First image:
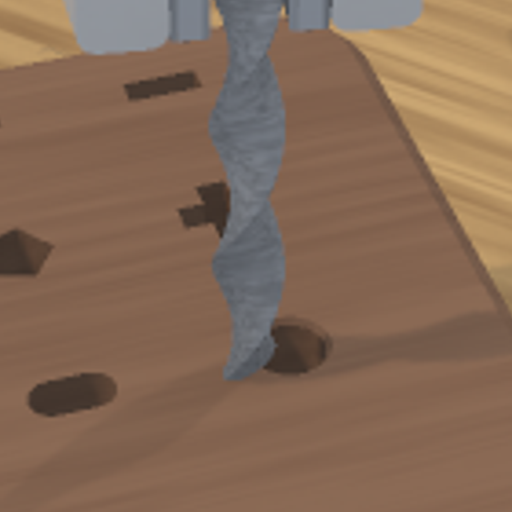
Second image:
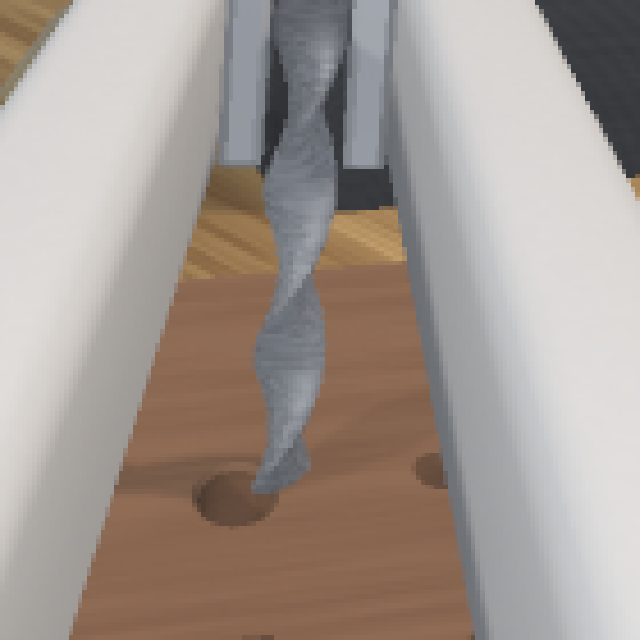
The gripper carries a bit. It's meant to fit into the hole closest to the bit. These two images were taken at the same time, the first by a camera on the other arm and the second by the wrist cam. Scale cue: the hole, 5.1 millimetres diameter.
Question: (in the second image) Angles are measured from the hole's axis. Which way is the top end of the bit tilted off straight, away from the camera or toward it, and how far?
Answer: Away from the camera, 4 degrees
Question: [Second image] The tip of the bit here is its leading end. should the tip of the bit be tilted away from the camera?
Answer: yes
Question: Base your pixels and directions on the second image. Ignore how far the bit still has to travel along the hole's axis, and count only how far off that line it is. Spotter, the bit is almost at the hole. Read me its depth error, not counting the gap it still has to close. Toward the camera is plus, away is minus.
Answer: -1.3 mm
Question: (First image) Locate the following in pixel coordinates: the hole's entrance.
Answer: (289, 345)
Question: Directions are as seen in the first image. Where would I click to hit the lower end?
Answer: (249, 360)
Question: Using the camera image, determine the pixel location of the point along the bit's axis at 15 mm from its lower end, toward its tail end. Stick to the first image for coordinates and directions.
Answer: (247, 198)
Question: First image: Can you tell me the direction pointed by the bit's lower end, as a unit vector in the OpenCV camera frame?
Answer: [-0.04, 0.62, 0.79]
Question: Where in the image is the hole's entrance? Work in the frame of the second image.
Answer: (235, 493)
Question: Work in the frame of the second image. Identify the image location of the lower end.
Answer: (281, 476)
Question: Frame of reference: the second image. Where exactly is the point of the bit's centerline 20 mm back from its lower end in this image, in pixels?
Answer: (298, 213)
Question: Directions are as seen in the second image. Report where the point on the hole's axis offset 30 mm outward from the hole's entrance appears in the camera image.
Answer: (258, 107)
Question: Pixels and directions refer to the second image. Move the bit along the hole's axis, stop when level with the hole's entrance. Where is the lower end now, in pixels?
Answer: (281, 479)
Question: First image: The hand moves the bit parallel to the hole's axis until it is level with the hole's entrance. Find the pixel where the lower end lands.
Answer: (249, 363)
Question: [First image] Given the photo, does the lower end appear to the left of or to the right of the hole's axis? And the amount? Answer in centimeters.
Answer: 0.28 cm left
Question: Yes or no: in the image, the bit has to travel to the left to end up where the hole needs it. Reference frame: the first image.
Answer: No
